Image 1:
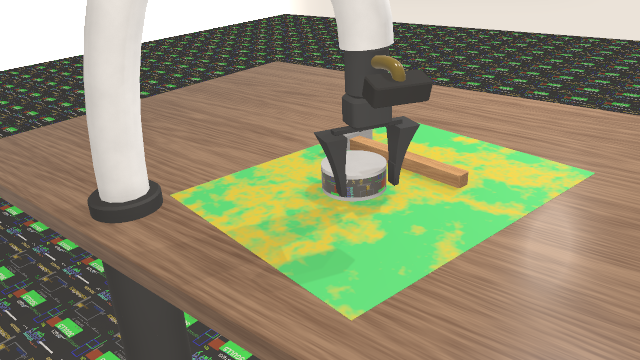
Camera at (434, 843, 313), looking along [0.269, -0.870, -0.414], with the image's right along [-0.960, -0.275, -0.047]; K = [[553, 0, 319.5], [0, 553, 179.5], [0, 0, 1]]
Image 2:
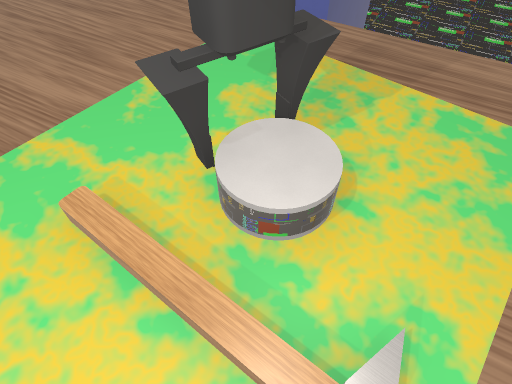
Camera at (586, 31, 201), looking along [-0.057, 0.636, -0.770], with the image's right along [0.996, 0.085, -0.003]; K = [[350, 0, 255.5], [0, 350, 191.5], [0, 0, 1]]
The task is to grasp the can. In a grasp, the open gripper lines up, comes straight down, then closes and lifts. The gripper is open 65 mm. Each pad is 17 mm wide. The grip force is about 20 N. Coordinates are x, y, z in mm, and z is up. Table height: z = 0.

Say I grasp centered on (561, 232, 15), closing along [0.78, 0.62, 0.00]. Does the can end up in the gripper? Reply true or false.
false

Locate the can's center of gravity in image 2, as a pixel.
(277, 175)
